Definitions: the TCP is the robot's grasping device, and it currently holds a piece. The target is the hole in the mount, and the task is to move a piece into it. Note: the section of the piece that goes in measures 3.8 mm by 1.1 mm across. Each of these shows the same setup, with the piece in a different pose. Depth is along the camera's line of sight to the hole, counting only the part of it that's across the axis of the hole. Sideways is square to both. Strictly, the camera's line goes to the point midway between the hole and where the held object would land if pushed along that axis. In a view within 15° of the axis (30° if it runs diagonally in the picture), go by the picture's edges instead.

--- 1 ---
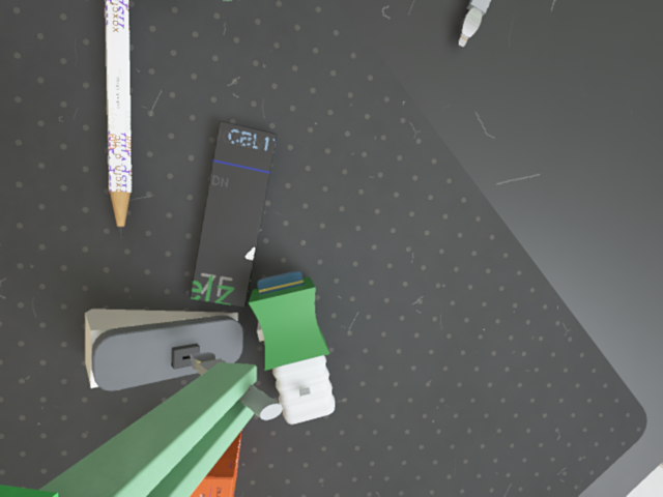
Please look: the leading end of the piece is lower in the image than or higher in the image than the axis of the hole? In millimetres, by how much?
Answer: higher, 5.2 mm
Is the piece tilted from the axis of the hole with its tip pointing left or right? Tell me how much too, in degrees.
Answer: left, 1 degree
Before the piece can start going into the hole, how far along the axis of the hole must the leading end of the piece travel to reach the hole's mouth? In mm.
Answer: 9.4 mm

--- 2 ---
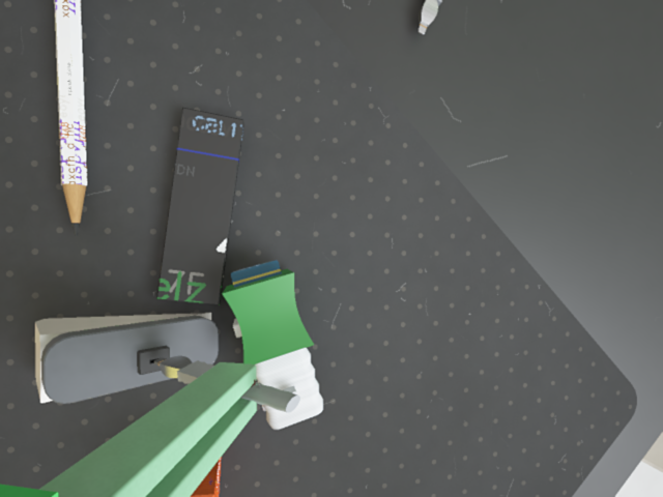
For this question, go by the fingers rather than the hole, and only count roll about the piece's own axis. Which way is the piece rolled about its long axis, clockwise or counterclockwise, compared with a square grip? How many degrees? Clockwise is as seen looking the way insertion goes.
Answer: counterclockwise, 9 degrees
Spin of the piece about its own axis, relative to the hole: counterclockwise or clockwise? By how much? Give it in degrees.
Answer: counterclockwise, 9 degrees
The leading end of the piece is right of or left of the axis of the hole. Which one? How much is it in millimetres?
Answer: left, 0.2 mm
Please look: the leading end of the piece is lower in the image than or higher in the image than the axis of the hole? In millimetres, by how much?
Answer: higher, 1.1 mm
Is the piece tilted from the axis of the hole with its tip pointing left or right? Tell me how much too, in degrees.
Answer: left, 16 degrees
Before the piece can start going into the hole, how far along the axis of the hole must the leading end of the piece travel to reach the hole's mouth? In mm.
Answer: 3.3 mm

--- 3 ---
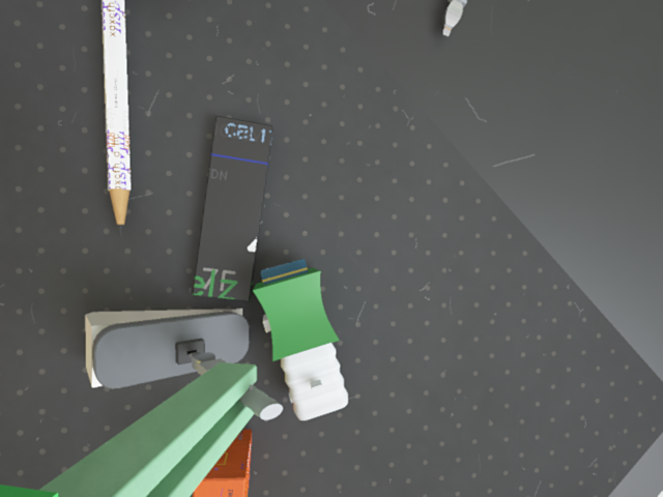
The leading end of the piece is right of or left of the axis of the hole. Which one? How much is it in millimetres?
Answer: 0.0 mm
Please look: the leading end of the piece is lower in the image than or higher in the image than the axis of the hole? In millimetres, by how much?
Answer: 0.0 mm
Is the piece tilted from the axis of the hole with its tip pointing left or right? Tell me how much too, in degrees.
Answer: 0 degrees
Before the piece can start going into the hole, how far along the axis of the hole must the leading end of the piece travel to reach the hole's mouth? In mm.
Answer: 2.6 mm

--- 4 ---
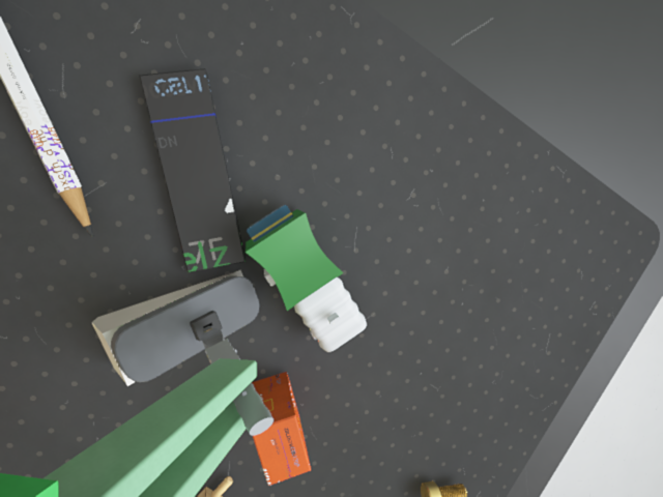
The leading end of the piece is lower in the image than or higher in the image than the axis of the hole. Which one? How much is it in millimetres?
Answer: lower, 1.0 mm
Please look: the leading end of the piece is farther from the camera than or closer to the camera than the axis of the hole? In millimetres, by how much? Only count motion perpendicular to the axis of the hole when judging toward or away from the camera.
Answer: closer, 1.2 mm
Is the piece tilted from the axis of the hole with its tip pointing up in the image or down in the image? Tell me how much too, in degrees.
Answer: up, 16 degrees
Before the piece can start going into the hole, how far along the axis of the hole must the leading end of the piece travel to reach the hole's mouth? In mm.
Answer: 2.3 mm

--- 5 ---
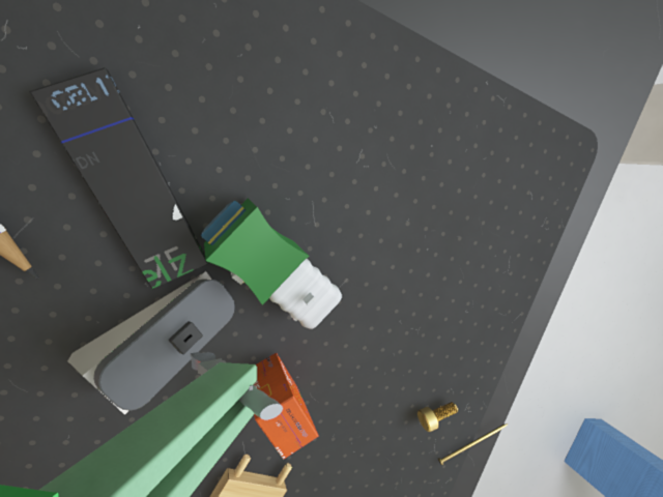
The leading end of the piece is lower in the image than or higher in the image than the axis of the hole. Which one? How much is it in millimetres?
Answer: lower, 5.2 mm
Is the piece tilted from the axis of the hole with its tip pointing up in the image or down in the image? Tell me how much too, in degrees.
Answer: up, 6 degrees
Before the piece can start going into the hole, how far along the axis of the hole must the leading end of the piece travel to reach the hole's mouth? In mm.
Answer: 6.0 mm

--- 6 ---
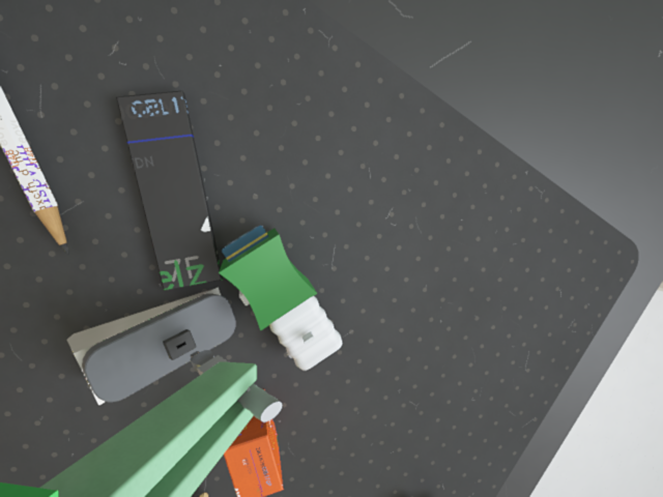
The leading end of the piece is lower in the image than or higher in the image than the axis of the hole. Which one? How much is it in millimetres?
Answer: lower, 0.4 mm
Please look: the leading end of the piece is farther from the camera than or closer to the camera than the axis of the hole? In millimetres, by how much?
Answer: farther, 3.0 mm
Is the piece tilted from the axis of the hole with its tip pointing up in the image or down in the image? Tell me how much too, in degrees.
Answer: up, 2 degrees
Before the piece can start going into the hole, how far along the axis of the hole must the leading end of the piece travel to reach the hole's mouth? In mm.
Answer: 9.3 mm

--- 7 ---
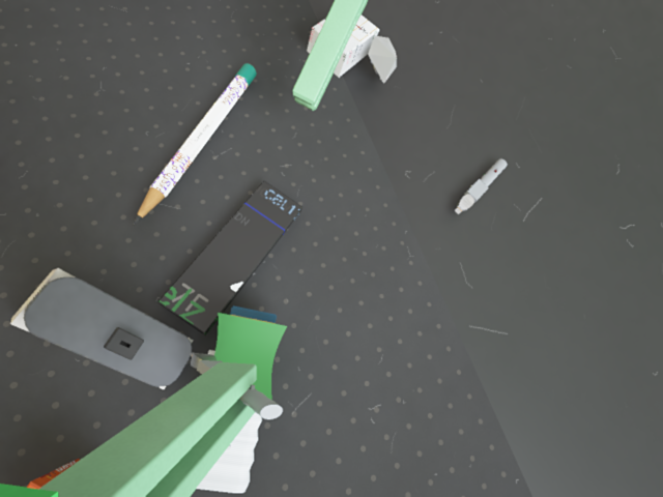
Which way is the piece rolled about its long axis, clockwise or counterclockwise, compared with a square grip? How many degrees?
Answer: clockwise, 14 degrees
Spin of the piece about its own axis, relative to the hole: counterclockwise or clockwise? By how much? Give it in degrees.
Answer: counterclockwise, 22 degrees
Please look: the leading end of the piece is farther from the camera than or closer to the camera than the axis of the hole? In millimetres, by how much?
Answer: farther, 24.0 mm
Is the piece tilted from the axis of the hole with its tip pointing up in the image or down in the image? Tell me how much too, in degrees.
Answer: up, 5 degrees
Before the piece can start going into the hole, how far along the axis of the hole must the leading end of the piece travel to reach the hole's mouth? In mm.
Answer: Hard to tell from nearly end-on: about 0 to 17 mm. A side view would help.

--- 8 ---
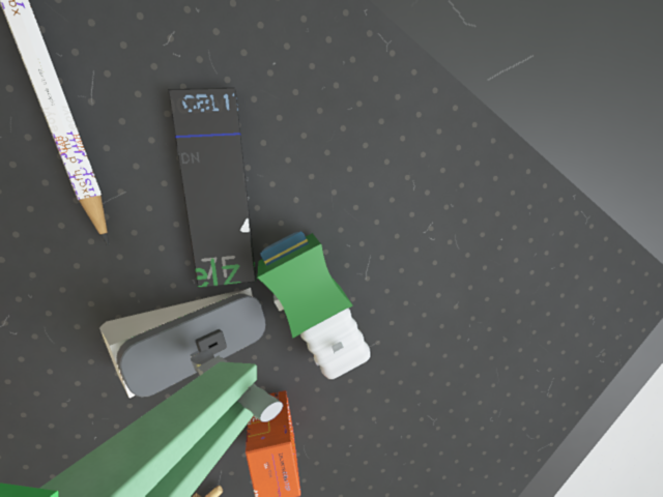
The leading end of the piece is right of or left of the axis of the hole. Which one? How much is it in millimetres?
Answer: left, 8.8 mm
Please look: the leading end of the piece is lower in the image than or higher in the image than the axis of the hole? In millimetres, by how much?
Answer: lower, 1.7 mm
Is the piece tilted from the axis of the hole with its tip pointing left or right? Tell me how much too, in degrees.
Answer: right, 1 degree
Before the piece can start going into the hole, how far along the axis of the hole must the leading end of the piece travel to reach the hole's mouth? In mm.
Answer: 0.2 mm
